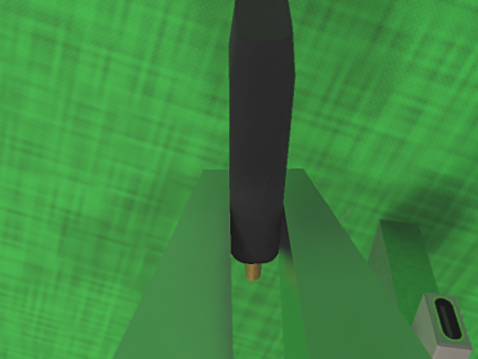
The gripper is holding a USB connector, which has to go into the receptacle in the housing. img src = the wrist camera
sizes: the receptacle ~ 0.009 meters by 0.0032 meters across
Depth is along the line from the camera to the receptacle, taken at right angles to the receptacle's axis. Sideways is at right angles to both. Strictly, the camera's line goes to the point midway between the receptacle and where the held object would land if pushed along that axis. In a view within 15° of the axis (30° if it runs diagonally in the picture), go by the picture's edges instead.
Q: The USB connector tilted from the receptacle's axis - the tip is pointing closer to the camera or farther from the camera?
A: Farther
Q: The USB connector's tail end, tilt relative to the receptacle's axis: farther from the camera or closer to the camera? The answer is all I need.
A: Closer
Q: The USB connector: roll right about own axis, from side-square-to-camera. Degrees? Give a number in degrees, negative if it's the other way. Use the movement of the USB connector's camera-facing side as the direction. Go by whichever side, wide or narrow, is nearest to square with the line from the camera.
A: +5
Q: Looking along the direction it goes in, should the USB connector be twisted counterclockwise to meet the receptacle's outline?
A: No.
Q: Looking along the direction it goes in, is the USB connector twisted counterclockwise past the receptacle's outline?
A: Yes.
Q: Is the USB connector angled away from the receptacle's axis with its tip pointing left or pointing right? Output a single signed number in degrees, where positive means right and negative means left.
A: 0
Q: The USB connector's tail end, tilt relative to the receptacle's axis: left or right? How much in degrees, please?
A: 0°
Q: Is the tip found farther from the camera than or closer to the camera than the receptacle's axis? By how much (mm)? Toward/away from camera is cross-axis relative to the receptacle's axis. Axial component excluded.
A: Closer, 13.4 mm
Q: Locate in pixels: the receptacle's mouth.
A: (447, 318)
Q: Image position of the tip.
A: (252, 258)
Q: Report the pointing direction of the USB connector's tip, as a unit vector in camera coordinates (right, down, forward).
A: [0.00, 0.74, 0.68]
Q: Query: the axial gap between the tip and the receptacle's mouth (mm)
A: 11.5 mm
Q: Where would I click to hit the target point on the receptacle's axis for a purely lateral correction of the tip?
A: (467, 270)
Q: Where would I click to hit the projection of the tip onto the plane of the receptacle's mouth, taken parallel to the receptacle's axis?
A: (245, 308)
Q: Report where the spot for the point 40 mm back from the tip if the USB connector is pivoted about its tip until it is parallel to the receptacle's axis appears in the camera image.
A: (285, 25)
